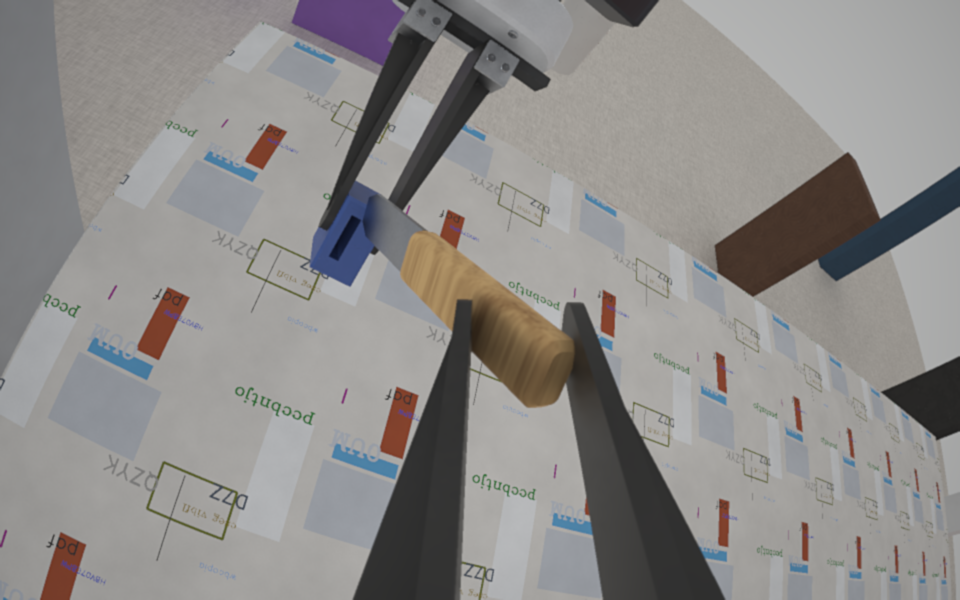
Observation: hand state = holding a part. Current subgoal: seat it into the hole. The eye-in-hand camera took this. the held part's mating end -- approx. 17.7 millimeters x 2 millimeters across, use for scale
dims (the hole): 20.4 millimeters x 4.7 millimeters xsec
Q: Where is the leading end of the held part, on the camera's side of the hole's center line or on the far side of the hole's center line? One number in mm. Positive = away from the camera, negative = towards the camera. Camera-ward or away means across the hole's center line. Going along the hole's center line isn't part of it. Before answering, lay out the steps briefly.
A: Tip at [366, 209], hole at [344, 238]
Gap along the axis ≈ 1.7 mm
Pushed straight in, it lands at [366, 208]
Its miss has a component of 26.4 px towards the camera
Scale that way ≈ 2.33 px/mm
Offset = 26.4 / 2.33 = 11.3 mm
Final answer: -11.3

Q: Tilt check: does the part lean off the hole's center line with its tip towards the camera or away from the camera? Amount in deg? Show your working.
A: Tip at [366, 209]
50 mm back along its center line: [417, 254]
If it were straight, that would be at [375, 247]
The difference has a component of 15.8 px away from the camera
At about 2.91 px/mm, that's 15.8 / 2.91 = 5.4 mm
Its back end leans asin(5.4 / 50) = 6° that way, so its tip points towards the camera
Final answer: 6 degrees towards

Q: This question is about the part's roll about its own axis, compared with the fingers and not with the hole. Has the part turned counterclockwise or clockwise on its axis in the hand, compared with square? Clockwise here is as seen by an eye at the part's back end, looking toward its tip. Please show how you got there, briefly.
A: Across its tip, its midline runs from [363, 221] to [370, 197]
Square in the fingers, that would run from [367, 221] to [365, 197]
So it's rolled about 20° clockwise
Final answer: Clockwise

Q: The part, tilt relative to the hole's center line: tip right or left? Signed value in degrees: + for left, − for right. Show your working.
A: Tip at [366, 209]
50 mm back along its center line: [417, 254]
If it were straight, that would be at [375, 247]
The difference has a component of 40.9 px right
At about 3.07 px/mm, that's 40.9 / 3.07 = 13.3 mm
Its back end leans asin(13.3 / 50) = 15° that way, so its tip points left
Final answer: 15

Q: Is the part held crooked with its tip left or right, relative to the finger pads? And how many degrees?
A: 31 degrees left

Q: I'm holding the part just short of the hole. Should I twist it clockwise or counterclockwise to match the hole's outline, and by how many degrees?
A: Clockwise, 15 degrees.

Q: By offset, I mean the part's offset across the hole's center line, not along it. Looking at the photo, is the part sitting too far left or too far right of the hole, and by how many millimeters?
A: Too far right, 10.6 mm

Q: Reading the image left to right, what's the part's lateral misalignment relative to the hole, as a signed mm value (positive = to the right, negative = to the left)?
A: +10.6 mm

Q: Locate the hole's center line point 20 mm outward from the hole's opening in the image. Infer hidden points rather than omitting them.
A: [345, 253]

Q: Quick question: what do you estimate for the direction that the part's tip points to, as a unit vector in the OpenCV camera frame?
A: [-0.51, -0.44, 0.74]

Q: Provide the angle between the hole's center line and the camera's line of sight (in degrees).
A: 17
